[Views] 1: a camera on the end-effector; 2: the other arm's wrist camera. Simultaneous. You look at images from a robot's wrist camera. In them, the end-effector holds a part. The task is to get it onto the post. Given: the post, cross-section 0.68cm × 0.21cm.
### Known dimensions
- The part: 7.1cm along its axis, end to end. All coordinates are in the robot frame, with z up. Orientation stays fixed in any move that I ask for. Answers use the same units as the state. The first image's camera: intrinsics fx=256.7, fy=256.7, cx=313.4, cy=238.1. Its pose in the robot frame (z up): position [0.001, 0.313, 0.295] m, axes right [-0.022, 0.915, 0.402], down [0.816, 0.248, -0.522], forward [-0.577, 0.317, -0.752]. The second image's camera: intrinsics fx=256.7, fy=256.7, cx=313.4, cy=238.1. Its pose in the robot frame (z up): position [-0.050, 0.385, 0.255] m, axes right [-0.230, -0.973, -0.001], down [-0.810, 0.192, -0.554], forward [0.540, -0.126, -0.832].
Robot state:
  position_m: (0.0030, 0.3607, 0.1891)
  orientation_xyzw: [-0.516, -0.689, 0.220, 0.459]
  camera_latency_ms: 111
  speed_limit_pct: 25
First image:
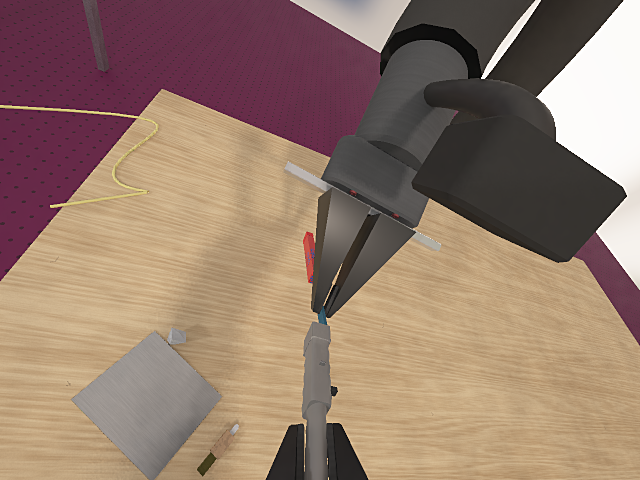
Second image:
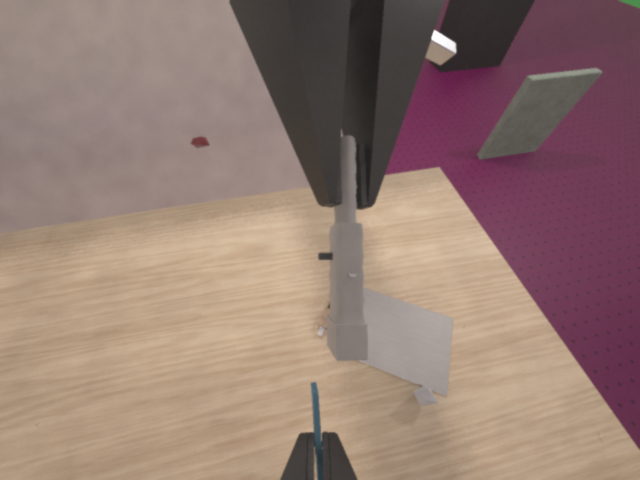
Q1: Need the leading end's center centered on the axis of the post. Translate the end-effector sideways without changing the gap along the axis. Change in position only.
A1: (0.0065, 0.0101, -0.0075)
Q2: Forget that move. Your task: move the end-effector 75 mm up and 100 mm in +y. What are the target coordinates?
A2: (0.0030, 0.4607, 0.2641)
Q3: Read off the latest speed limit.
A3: 25%
